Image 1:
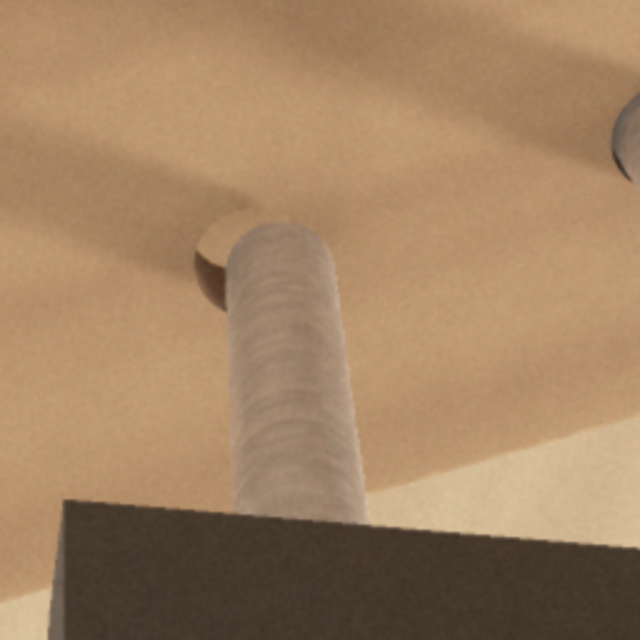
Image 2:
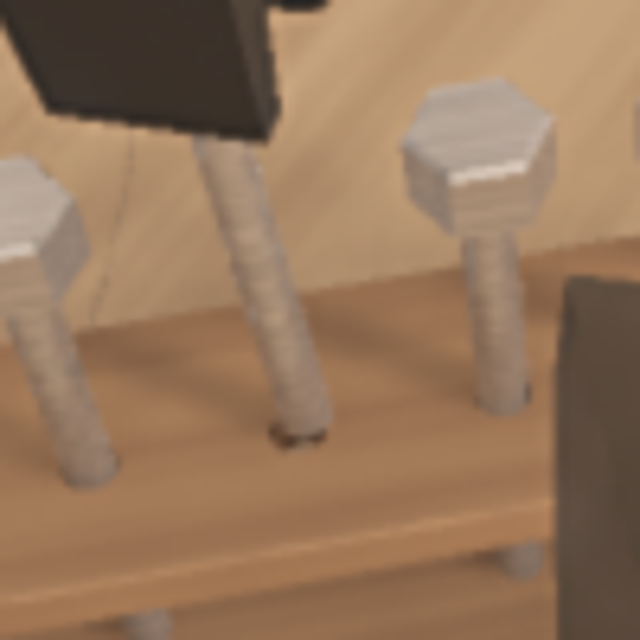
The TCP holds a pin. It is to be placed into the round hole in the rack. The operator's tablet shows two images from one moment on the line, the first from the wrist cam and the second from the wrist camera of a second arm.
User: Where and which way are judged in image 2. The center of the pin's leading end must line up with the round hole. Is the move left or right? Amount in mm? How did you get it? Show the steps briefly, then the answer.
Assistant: Leading end at (307, 417), round hole at (298, 431)
Gap along the axis ≈ 1.7 mm
Pushed straight in, it lands at (309, 429)
Its miss has a component of 11.8 px right
Scale that way ≈ 11.62 px/mm
Offset = 11.8 / 11.62 = 1.0 mm
Answer: 1.0 mm left
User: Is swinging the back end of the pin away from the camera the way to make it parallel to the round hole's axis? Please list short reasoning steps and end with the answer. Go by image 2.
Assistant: If it were straight, the pin would be seen about 38° from end-on
It's seen about 42° from end-on
Its back end leans 42 - 38 = 4° away from the camera, so its leading end points toward the camera
Answer: no
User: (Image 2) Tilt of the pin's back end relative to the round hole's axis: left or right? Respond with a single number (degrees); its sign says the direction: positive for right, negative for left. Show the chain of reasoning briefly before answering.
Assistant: Leading end at (307, 417)
20 mm back along its center line: (256, 253)
If it were straight, that would be at (273, 262)
The difference has a component of 14.2 px left
At about 12.79 px/mm, that's 14.2 / 12.79 = 1.1 mm
Its back end leans asin(1.1 / 20) = 3° that way, so its leading end points right
Answer: -3
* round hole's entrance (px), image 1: (252, 263)
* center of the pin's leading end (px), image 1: (280, 272)
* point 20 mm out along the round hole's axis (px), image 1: (307, 495)
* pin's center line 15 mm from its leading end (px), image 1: (292, 425)
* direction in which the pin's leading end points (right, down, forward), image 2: [0.12, 0.66, 0.75]
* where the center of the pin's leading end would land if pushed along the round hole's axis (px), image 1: (275, 256)
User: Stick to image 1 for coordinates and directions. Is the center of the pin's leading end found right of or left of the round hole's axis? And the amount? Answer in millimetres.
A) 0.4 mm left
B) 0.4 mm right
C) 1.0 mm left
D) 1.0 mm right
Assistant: D
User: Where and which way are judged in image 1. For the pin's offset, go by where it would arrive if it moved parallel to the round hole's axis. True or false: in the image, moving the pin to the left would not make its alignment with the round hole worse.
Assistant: True
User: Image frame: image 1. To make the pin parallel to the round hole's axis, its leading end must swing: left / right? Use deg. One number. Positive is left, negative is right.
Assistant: 4
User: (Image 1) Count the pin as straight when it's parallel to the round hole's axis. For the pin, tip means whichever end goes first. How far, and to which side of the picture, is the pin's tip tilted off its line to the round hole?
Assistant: 4° to the right
